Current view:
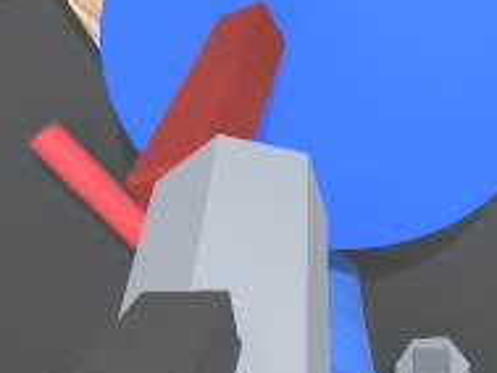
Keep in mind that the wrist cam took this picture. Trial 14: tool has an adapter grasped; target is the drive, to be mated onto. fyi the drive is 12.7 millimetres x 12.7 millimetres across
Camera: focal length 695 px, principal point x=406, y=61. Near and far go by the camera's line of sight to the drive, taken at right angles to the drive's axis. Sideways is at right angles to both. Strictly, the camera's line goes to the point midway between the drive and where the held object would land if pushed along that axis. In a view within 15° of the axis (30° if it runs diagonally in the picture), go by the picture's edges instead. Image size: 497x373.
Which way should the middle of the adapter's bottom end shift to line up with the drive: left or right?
left
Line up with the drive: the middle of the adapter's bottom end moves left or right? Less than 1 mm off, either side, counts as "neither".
left
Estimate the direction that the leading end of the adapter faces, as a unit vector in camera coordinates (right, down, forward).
[-0.11, -0.55, 0.83]
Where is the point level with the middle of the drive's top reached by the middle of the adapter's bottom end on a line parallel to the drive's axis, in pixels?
x=251, y=173
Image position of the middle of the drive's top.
x=176, y=201
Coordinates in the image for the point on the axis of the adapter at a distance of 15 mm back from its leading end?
x=234, y=279
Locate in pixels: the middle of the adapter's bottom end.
x=244, y=198
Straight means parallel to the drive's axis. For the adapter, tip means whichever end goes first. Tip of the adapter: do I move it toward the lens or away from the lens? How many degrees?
Away from the lens, 3°
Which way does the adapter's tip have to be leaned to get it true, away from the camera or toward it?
Away
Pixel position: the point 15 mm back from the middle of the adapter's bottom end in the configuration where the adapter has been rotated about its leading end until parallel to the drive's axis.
x=221, y=271
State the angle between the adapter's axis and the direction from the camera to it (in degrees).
44°
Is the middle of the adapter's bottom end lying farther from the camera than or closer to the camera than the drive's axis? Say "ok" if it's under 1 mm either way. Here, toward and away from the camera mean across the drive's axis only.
closer
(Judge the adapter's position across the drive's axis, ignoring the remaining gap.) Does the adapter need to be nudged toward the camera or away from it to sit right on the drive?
Away from it
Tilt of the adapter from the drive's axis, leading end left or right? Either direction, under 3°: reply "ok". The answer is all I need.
left
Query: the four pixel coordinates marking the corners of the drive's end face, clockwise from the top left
x=128, y=186, x=189, y=165, x=223, y=216, x=164, y=235
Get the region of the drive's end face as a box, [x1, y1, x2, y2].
[128, 165, 223, 235]
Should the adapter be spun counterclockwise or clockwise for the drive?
Counterclockwise
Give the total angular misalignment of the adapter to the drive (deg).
8°
